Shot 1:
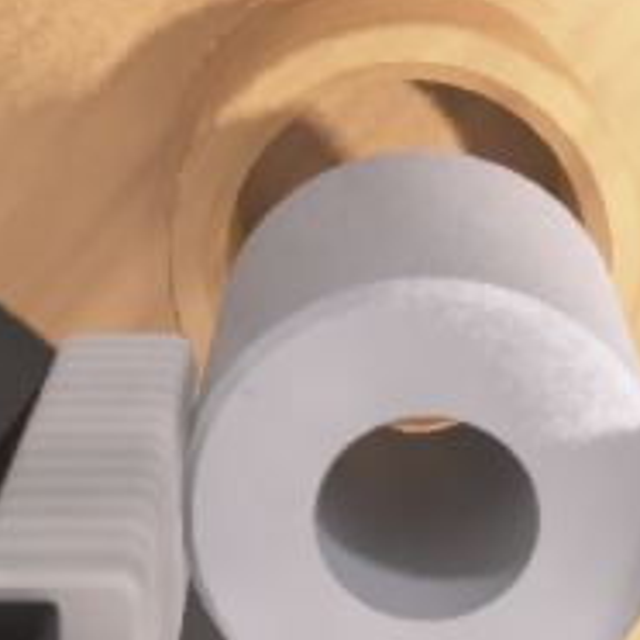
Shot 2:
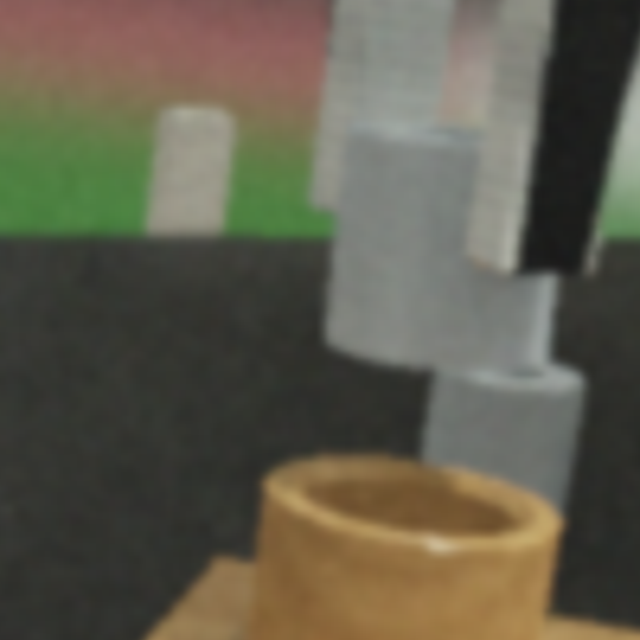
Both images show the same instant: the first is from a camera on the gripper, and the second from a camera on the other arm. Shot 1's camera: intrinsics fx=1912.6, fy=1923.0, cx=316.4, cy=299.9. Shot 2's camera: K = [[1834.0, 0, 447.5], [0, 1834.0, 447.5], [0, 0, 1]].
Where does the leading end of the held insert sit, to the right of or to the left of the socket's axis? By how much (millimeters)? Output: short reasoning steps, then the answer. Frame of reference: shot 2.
Leading end at (436, 348), socket at (414, 497)
Gap along the axis ≈ 19.2 mm
Pushed straight in, it lands at (414, 497)
Its miss has a component of 0.2 px right
Scale that way ≈ 8.01 px/mm
Offset = 0.2 / 8.01 = 0.0 mm
Answer: 0.0 mm
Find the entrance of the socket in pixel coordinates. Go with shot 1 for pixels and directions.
(407, 264)
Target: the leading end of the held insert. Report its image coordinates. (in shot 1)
(418, 346)
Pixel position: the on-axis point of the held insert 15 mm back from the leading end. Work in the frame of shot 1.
(422, 437)
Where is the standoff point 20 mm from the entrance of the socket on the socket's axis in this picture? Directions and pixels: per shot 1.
(418, 350)
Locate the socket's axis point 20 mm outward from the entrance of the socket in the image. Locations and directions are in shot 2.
(437, 341)
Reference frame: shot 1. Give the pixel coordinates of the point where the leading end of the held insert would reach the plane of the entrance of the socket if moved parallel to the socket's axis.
(407, 264)
